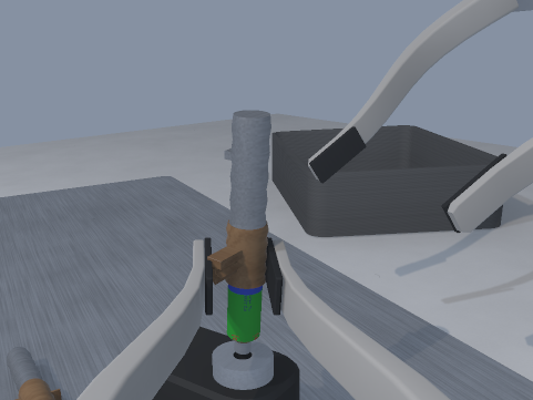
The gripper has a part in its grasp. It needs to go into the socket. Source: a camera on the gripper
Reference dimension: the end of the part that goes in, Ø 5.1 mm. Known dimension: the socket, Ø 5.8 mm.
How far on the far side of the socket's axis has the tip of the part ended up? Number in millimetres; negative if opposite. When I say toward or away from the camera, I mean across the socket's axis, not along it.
2

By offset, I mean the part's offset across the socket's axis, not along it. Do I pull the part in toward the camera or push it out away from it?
Pull it in toward the camera, 2 mm.

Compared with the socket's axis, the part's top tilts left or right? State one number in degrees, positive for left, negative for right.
-3

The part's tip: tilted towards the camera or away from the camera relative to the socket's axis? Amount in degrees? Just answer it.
away, 5°

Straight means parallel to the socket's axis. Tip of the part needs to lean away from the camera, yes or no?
No
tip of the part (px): (242, 349)
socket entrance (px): (242, 354)
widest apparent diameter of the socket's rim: 19 px
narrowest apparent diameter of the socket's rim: 10 px
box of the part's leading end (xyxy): [234, 345, 251, 354]
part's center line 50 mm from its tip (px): (248, 194)
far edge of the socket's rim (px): (242, 350)
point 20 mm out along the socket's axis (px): (241, 293)
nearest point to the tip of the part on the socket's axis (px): (242, 353)
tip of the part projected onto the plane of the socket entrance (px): (242, 351)
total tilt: 6°
